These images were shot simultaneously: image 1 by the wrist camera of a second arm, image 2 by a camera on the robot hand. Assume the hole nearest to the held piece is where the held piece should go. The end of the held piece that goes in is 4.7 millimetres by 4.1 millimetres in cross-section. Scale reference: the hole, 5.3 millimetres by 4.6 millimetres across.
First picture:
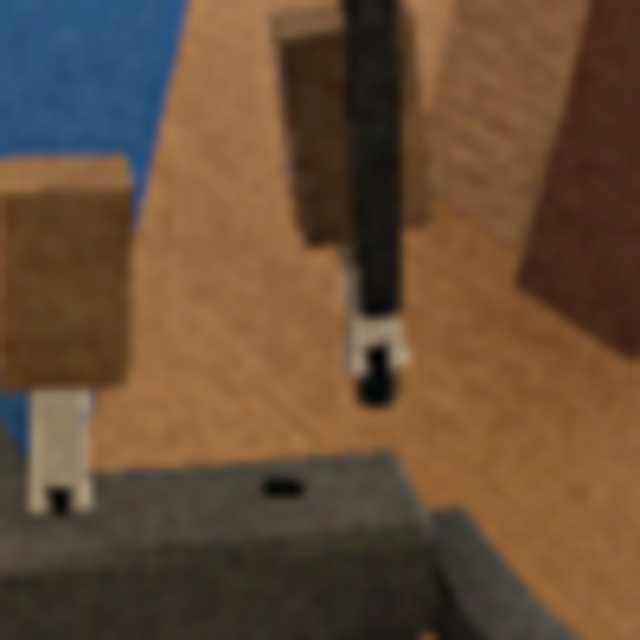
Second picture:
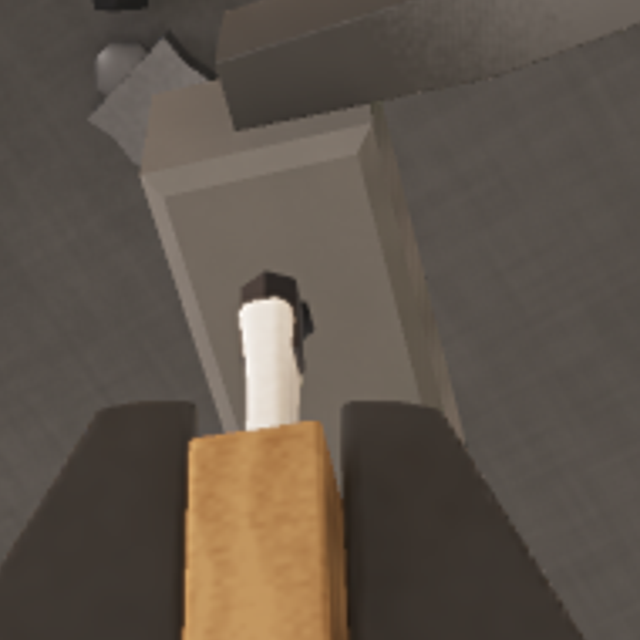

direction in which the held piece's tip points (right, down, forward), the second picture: [-0.01, -0.69, 0.73]
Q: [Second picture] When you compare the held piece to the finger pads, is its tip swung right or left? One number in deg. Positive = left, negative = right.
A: +1
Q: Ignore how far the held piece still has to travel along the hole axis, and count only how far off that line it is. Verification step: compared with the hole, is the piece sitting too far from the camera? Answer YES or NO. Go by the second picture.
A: NO
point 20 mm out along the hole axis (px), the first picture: (294,328)
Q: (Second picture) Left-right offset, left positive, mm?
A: 1 mm
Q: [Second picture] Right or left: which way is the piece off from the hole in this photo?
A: It's off to the left.
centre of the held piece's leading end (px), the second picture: (271,294)
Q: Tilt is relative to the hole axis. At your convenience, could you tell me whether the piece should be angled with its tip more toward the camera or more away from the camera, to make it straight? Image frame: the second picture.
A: Away
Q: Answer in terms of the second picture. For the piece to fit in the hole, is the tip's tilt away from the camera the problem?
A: No
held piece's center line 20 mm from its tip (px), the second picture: (274,487)
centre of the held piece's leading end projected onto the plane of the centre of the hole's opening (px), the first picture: (370,488)
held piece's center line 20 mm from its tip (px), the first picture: (363,232)
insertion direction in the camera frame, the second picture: [0.02, -0.57, 0.82]
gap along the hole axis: 11 mm
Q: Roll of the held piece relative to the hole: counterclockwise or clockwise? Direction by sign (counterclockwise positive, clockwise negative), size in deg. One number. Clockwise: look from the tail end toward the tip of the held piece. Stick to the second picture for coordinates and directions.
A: -3
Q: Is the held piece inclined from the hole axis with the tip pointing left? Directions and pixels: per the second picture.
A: yes
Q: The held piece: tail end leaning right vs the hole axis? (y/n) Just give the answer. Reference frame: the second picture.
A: yes
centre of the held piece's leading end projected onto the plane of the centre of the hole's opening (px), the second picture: (274,219)
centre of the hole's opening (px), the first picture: (282,488)
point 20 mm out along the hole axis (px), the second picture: (278,468)
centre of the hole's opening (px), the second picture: (282,322)
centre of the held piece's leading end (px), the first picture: (379,399)
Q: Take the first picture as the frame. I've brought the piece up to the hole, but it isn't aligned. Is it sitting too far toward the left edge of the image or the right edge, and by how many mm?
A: The right edge, 9 mm
